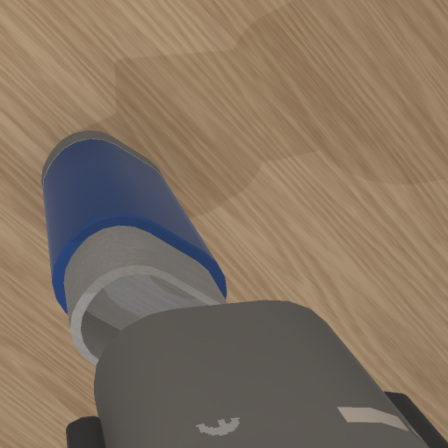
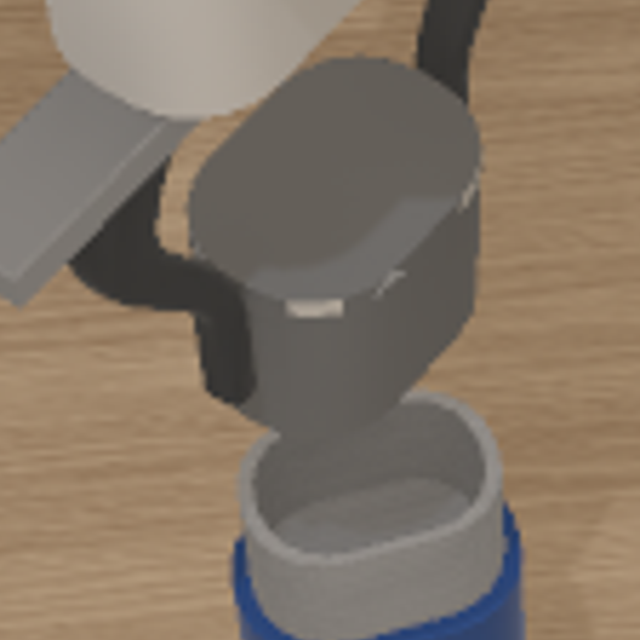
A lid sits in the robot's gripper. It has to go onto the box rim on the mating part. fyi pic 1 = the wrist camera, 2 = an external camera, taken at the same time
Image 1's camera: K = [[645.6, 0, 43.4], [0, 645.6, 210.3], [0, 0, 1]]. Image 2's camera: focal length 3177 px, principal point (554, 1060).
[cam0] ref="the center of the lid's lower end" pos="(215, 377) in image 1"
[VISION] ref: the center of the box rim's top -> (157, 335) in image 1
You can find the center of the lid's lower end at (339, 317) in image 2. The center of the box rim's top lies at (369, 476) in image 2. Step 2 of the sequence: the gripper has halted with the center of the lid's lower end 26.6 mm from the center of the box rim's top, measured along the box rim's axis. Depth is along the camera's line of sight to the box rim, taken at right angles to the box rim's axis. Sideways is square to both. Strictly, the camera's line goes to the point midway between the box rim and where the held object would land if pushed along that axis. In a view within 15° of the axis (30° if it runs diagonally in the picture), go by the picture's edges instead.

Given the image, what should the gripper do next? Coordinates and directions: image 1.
Swing the lid's back end 3° nearer to the camera, pivoting on its leading end. Roll it 37° clockwise, as seen from its back end. Shift the lid 7.5 mm to the left and 5.6 mm further from the camera. Then slide it straight on.
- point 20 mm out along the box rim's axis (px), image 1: (177, 391)
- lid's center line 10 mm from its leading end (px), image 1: (233, 415)
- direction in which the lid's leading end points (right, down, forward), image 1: [-0.06, -0.41, 0.91]
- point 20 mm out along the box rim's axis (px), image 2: (362, 395)
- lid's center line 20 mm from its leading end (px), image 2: (336, 226)
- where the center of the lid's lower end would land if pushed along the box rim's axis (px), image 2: (349, 429)
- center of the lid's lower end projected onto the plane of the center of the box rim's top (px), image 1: (181, 303)

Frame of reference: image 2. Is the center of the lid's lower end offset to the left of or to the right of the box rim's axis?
left
